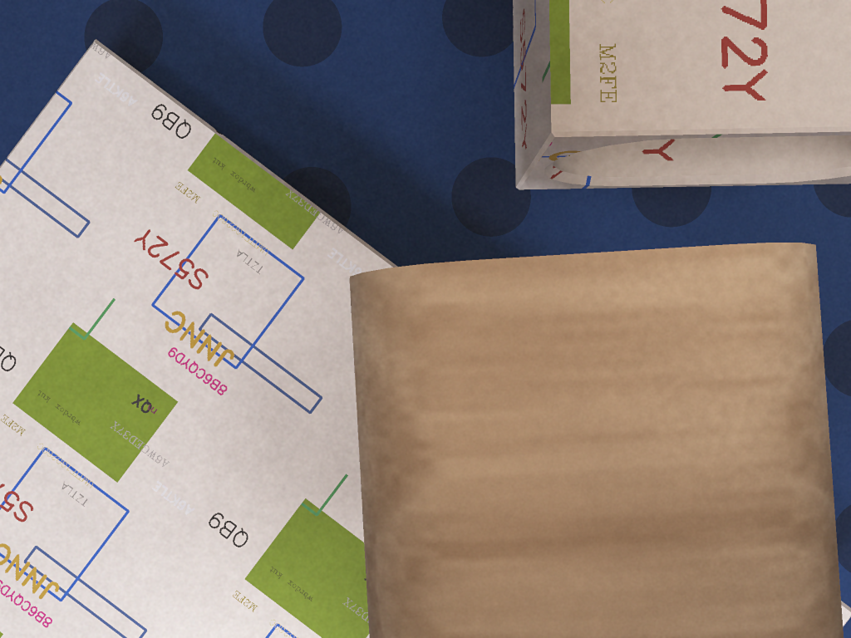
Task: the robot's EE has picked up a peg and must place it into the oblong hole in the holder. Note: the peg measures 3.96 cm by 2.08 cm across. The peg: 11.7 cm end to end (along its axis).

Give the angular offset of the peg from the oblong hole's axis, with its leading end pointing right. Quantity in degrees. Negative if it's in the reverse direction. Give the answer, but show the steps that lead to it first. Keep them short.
Leading end at (572, 266)
20 mm back along its center line: (587, 493)
If it were straight, that would be at (576, 492)
The difference has a component of 10.9 px right
At about 11.62 px/mm, that's 10.9 / 11.62 = 0.9 mm
Its back end leans asin(0.9 / 20) = 3° that way, so its leading end points left
So: -3
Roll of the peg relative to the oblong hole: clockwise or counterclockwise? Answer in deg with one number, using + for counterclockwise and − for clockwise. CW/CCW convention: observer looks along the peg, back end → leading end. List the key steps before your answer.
Across its leading end, its midline runs from (352, 279) to (797, 252)
Matched to the oblong hole, that would run from (352, 279) to (794, 253)
So it's rolled about 1° counterclockwise
So: 1
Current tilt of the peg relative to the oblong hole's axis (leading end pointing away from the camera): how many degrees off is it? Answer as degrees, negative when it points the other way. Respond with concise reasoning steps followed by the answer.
Leading end at (572, 266)
20 mm back along its center line: (587, 493)
If it were straight, that would be at (576, 492)
The difference has a component of 0.4 px toward the camera
At about 3.08 px/mm, that's 0.4 / 3.08 = 0.1 mm
Its back end leans asin(0.1 / 20) = 0° that way
So: 0
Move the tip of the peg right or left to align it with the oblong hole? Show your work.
Leading end at (572, 266), oblong hole at (731, 164)
Gap along the axis ≈ 12.8 mm
Pushed straight in, it lands at (570, 121)
Its miss has a component of 158.4 px left
Scale that way ≈ 10.45 px/mm
Offset = 158.4 / 10.45 = 15.2 mm
So: Right
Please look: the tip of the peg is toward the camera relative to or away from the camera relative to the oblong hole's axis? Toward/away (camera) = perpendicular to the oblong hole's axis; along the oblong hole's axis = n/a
Toward
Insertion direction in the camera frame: [-0.02, -1.00, 0.00]
